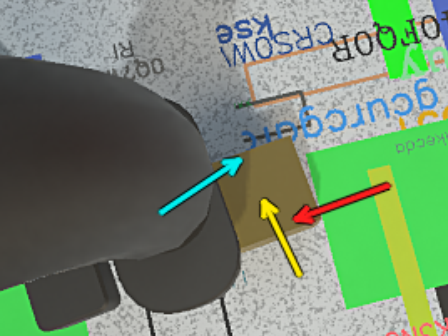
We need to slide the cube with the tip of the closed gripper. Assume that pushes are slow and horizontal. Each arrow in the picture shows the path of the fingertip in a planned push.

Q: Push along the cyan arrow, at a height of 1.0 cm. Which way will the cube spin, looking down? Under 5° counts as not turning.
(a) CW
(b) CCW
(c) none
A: a
